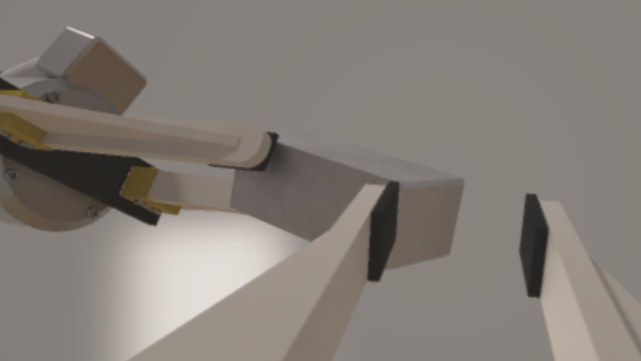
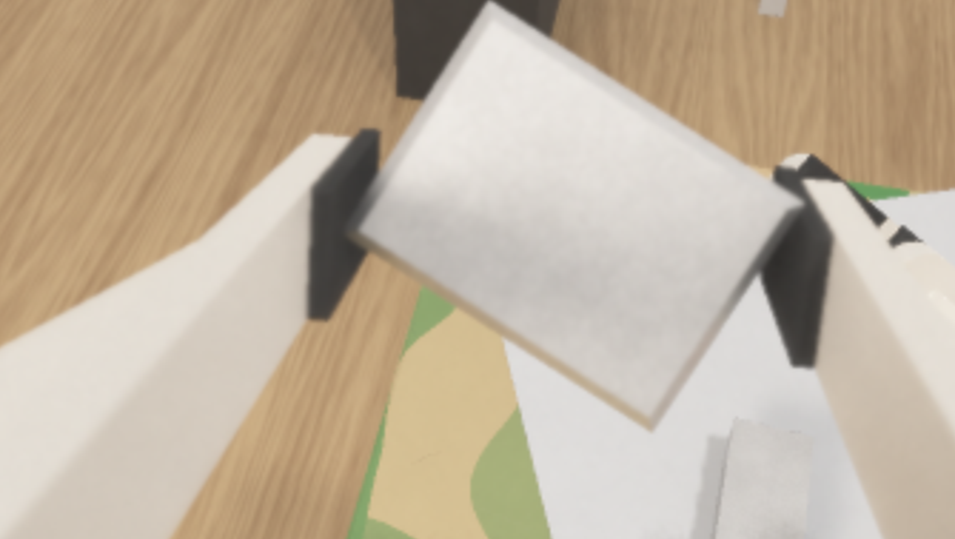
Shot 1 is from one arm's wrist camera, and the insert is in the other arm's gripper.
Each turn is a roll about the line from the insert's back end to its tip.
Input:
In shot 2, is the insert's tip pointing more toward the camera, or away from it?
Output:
Away

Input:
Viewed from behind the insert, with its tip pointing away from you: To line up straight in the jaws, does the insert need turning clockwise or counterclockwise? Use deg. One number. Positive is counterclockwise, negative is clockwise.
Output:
28
